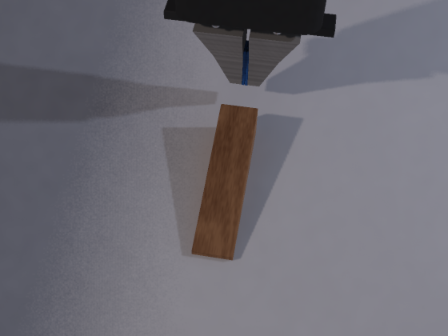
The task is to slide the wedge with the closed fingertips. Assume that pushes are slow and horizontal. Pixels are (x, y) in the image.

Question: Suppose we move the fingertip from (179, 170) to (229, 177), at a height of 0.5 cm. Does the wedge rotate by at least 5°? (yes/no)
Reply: yes
